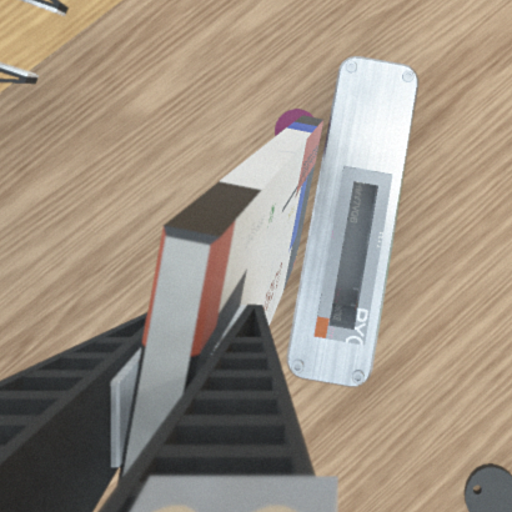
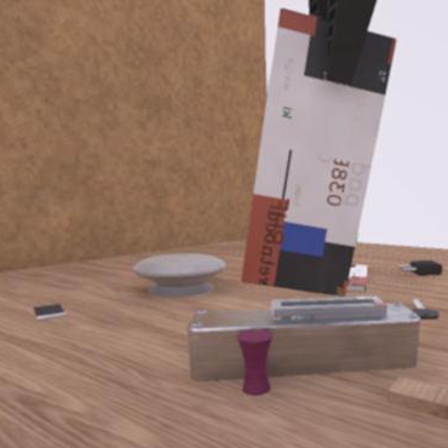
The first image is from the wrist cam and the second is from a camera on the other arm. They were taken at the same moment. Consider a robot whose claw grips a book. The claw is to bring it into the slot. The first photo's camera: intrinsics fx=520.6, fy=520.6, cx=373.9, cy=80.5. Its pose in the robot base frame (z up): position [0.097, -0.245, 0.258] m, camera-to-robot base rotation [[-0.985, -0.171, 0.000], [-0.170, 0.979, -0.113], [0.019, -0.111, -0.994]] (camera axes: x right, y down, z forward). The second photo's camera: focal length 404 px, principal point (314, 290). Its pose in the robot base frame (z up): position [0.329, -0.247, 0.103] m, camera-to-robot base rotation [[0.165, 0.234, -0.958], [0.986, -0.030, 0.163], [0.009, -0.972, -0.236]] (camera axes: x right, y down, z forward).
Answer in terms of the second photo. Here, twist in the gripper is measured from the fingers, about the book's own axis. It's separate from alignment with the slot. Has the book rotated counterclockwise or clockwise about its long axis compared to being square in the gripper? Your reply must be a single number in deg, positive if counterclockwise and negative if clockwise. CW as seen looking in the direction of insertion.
-11
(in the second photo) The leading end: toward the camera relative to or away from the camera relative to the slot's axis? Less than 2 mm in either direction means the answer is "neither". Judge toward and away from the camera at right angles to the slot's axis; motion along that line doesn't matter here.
Toward
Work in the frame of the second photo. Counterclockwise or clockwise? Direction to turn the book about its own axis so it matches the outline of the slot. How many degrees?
Counterclockwise, 1°
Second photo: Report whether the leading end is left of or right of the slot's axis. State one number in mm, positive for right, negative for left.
-20.1
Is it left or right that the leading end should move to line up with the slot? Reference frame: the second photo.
Right
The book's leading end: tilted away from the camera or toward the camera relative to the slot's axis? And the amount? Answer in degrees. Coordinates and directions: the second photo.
Toward, 1°
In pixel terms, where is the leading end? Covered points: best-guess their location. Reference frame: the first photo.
(299, 187)
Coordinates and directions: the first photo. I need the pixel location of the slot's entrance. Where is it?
(354, 254)
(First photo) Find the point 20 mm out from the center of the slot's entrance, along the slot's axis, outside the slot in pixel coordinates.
(352, 266)
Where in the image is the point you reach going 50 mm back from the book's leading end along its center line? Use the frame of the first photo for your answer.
(272, 232)
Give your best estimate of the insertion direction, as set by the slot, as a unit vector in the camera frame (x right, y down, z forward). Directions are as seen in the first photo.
[-0.02, 0.11, 0.99]
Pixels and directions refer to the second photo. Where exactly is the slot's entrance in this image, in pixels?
(328, 302)
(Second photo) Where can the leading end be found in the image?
(293, 288)
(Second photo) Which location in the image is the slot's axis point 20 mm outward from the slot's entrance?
(328, 270)
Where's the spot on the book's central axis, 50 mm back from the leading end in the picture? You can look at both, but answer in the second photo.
(309, 194)
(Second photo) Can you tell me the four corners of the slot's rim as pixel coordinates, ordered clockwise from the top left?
(280, 301), (371, 298), (376, 303), (281, 306)
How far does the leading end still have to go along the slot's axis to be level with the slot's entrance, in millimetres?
15.5 mm
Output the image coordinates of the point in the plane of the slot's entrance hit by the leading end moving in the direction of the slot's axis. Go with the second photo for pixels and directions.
(293, 316)
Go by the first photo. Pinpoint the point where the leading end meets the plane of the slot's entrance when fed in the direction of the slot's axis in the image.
(304, 184)
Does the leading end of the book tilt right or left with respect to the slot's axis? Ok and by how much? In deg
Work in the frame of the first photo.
Right, 2°
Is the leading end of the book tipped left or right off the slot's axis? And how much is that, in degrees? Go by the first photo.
Right, 2°
